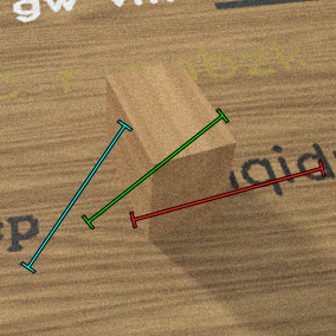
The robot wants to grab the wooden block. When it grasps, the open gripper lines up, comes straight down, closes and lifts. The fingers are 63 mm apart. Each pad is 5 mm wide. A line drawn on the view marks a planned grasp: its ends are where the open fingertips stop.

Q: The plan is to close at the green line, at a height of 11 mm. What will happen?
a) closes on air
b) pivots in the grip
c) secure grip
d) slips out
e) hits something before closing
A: c
